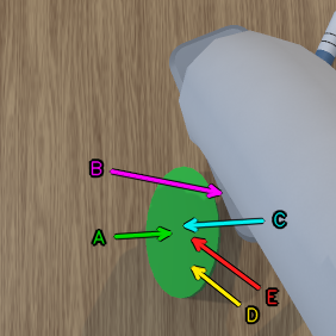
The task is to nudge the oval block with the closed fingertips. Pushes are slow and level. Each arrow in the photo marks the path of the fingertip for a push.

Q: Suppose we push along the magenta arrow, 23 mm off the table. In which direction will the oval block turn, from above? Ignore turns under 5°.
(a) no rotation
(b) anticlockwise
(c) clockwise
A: c
